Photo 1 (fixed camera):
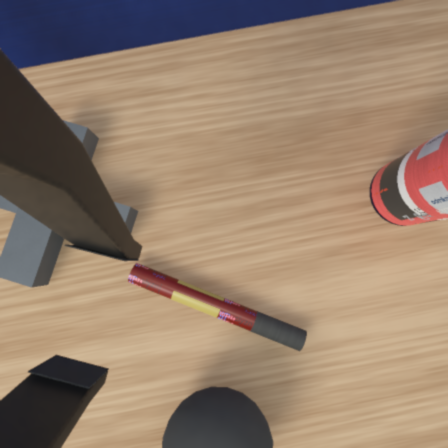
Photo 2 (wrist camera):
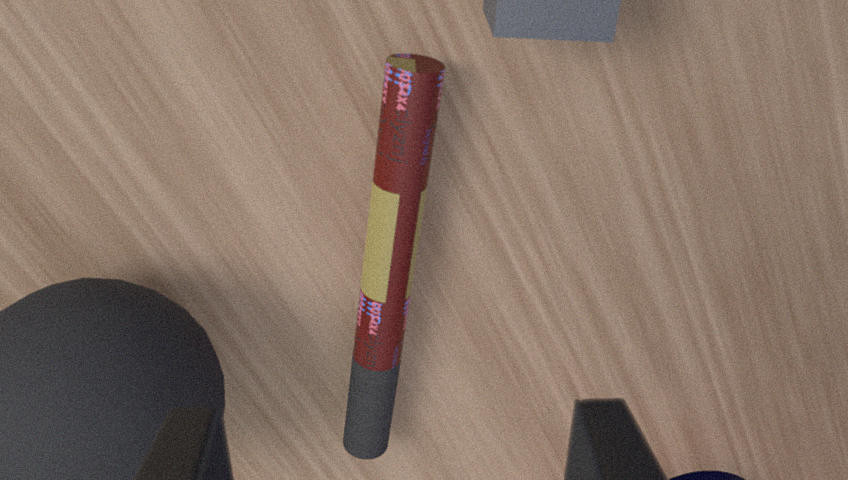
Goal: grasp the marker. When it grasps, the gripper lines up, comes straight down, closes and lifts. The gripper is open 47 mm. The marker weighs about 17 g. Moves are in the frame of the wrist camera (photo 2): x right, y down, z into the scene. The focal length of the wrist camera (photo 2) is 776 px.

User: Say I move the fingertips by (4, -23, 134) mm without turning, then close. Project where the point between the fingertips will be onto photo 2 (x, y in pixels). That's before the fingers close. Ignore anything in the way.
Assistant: (425, 269)

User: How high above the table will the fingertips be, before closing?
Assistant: 6 mm

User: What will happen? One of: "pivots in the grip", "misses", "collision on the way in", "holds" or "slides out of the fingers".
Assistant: holds

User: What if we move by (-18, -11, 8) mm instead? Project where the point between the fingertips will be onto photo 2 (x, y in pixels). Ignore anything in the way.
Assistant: (282, 374)
